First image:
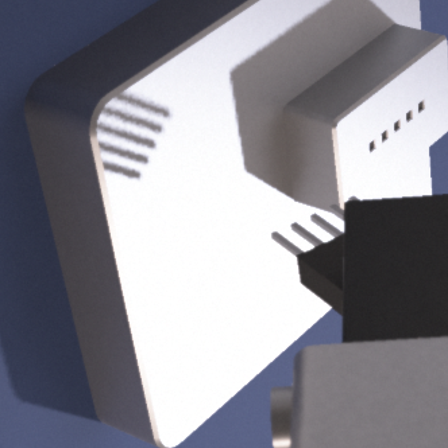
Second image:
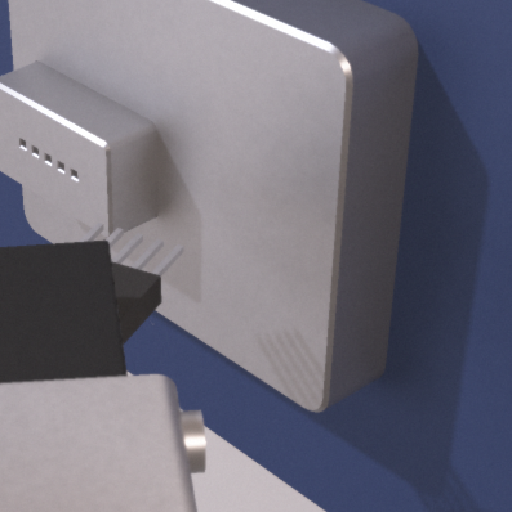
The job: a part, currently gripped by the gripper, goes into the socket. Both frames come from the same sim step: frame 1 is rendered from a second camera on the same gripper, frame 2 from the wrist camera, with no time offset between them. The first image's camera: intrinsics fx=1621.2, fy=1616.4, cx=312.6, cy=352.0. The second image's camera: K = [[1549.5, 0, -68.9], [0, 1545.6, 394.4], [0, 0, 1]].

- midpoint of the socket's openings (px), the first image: [397, 125]
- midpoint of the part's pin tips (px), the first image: [312, 216]
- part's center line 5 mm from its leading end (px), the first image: [338, 234]
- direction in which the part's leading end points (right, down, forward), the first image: [-0.54, -0.45, 0.71]
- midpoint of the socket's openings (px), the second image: [47, 159]
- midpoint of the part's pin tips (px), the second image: [140, 236]
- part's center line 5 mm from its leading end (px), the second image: [117, 260]
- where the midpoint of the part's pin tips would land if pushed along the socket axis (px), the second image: [159, 227]
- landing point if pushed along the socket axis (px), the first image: [291, 209]
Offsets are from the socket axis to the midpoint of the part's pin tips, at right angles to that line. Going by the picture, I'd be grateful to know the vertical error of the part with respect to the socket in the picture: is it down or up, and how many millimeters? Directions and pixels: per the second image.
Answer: Down, 12.7 mm
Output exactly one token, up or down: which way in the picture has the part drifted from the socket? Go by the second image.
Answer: down
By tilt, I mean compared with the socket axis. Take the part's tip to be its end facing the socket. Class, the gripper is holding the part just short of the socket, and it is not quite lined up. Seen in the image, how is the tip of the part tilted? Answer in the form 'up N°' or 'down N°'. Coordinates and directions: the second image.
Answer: up 13.6°
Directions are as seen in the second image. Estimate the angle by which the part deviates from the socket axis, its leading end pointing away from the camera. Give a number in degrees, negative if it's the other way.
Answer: +14.8
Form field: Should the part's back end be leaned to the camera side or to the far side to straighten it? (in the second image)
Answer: The back end should be leaned 14.8° to the far side.
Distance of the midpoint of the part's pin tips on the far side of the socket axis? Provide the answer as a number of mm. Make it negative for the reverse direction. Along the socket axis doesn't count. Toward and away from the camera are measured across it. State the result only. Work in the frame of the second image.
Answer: -16.0
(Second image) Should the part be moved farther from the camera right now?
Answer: Yes
